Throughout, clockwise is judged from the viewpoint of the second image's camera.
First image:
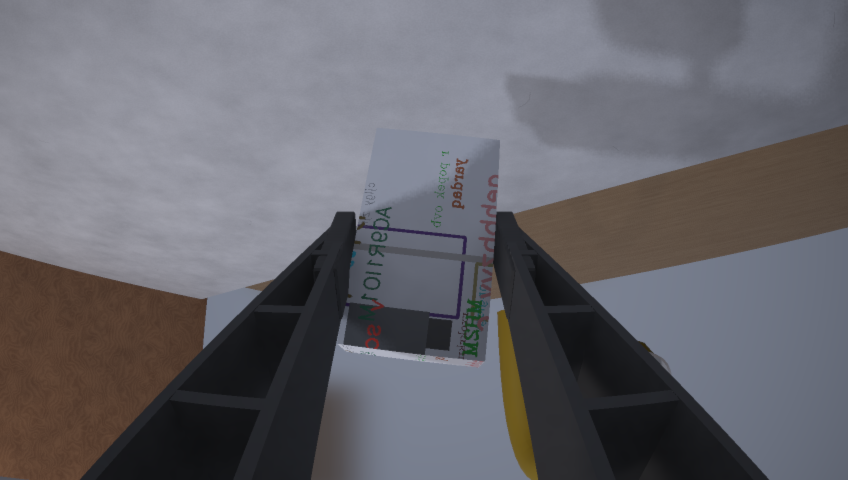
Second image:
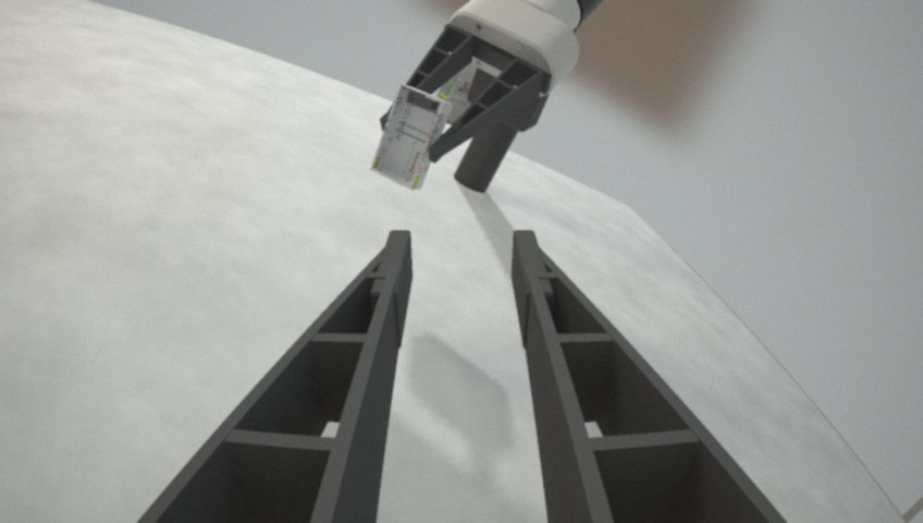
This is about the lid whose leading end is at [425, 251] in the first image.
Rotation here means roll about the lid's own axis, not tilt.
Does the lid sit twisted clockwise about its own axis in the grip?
No

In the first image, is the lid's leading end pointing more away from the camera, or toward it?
Away
